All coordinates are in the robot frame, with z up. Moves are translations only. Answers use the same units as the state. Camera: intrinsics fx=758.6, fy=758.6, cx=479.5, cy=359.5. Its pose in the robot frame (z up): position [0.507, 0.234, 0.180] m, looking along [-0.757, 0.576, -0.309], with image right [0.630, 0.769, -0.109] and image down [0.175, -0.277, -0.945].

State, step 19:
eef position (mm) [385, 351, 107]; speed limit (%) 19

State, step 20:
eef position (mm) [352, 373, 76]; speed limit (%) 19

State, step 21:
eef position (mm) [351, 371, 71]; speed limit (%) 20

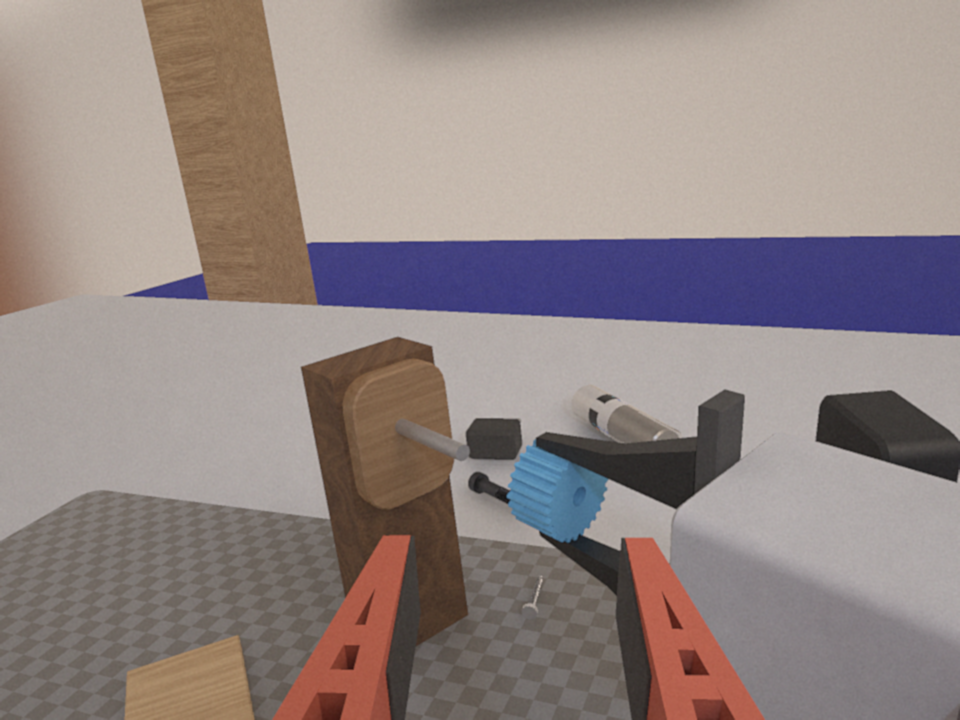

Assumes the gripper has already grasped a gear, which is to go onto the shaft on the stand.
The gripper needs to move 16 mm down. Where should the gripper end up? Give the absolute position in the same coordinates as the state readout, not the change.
[351, 371, 55]
